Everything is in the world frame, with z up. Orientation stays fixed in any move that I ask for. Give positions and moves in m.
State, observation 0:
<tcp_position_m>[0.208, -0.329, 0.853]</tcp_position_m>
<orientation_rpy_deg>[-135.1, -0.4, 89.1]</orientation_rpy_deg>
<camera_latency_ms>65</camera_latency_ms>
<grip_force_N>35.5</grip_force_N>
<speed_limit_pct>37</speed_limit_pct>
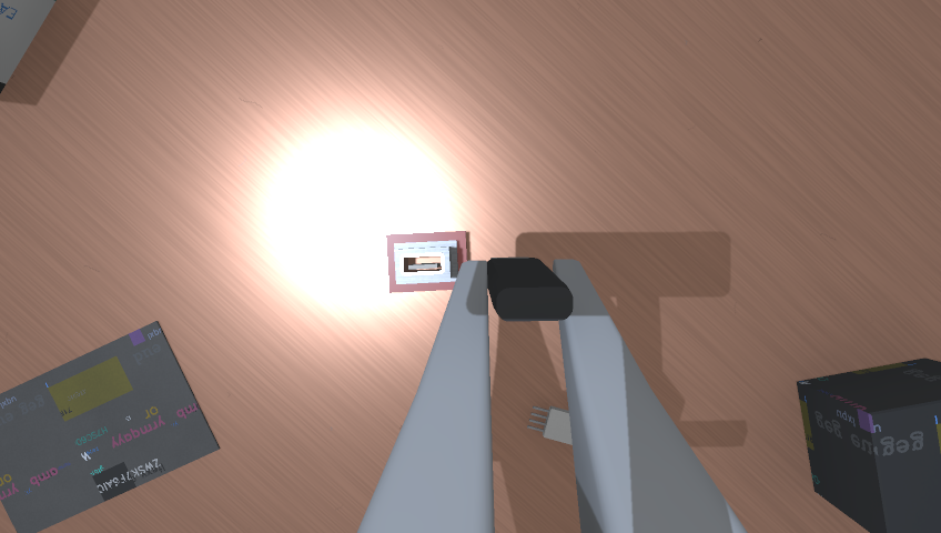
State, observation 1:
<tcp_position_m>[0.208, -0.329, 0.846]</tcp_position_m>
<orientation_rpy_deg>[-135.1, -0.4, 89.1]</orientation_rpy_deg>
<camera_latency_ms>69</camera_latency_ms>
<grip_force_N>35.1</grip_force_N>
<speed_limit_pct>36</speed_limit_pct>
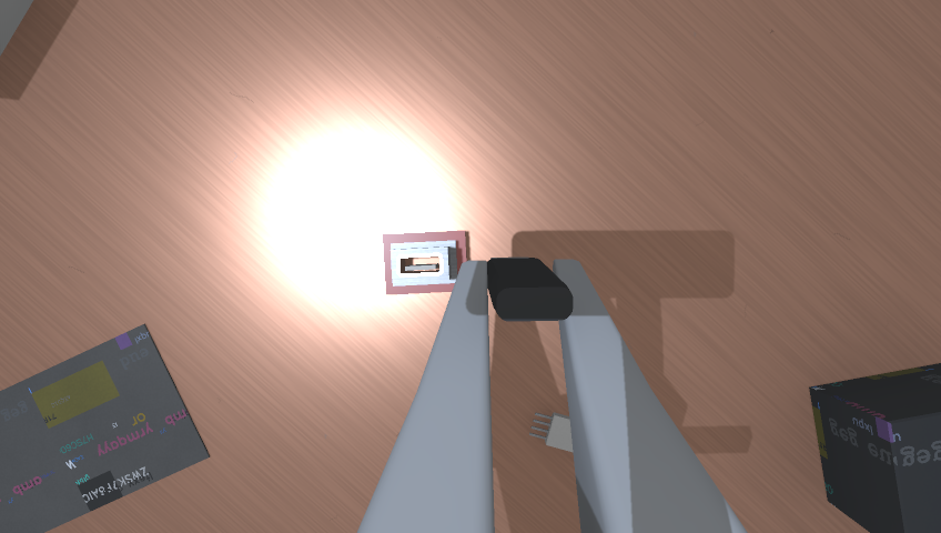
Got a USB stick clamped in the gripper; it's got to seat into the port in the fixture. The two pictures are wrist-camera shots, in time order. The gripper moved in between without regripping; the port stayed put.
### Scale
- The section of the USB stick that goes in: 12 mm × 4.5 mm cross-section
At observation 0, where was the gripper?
[0.208, -0.329, 0.853]

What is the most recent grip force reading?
35.1 N
